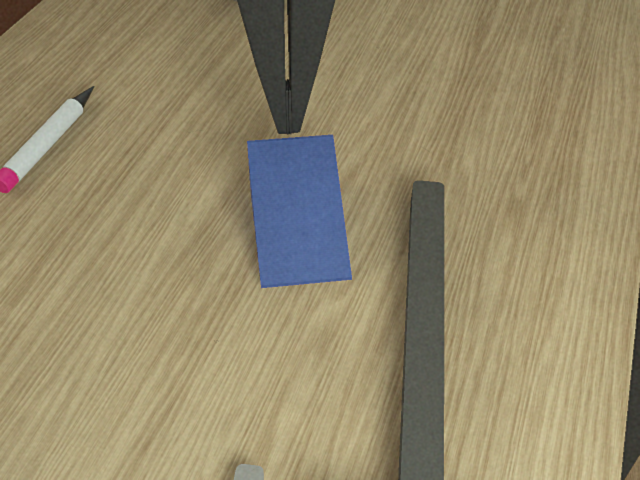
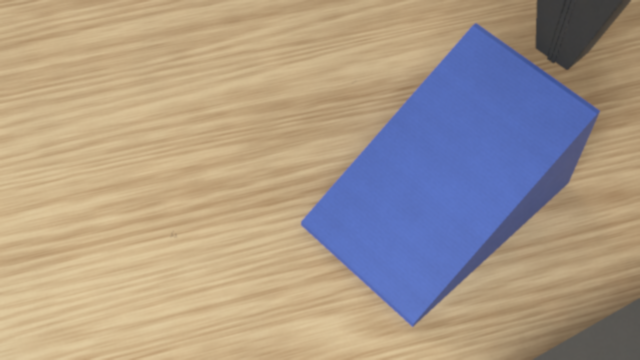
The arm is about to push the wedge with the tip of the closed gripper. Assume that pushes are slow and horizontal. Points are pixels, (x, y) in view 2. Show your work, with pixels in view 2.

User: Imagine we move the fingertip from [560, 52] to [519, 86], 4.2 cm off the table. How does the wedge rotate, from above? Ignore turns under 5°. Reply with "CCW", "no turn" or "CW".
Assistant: Center of mass: [466, 161]
The line of the push goes through the center of mass.
That leaves almost no lever to turn it.
Answer: no turn
